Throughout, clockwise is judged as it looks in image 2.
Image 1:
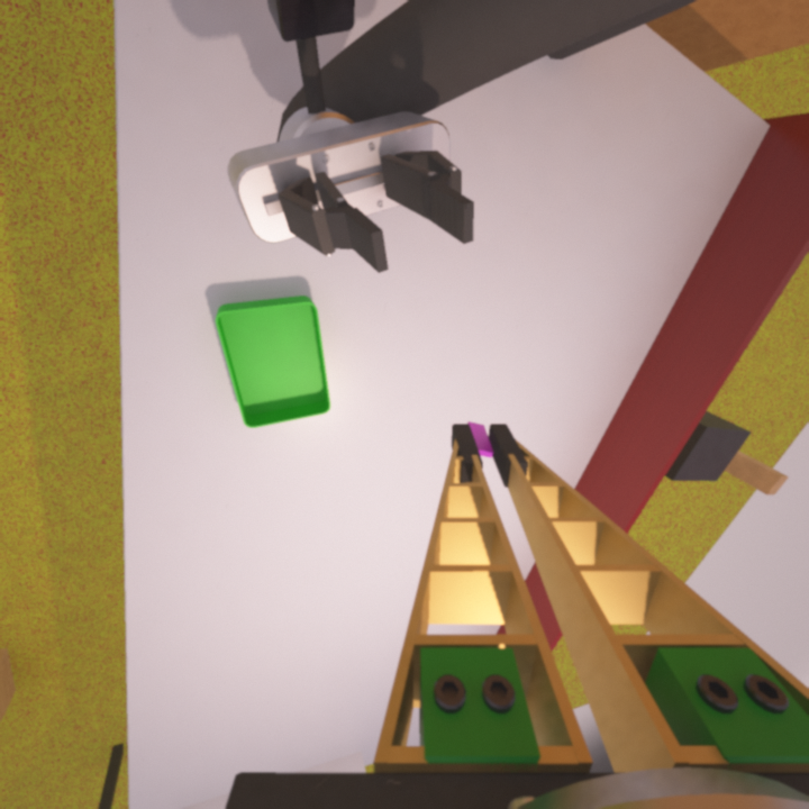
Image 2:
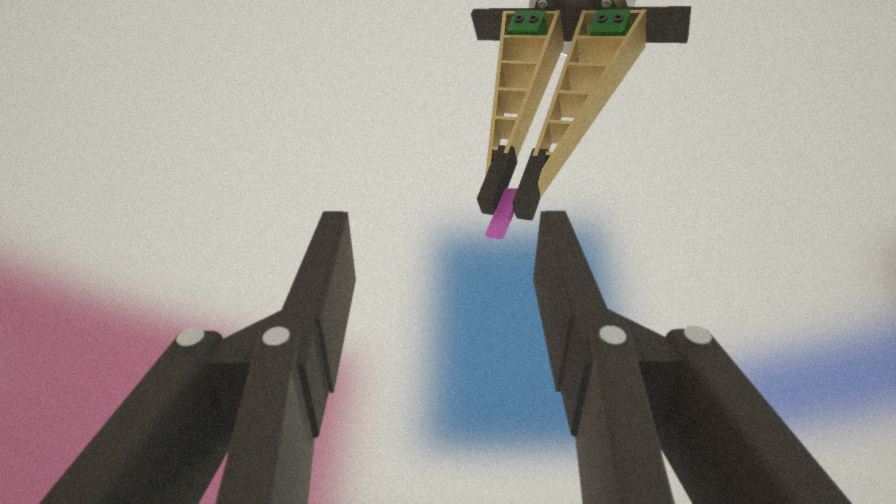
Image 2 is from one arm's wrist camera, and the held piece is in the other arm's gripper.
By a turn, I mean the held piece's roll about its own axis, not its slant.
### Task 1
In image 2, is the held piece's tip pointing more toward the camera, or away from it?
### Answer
Toward
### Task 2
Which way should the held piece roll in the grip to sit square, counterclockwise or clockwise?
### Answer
Clockwise
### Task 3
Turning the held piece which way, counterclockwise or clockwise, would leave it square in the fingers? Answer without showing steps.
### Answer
Clockwise
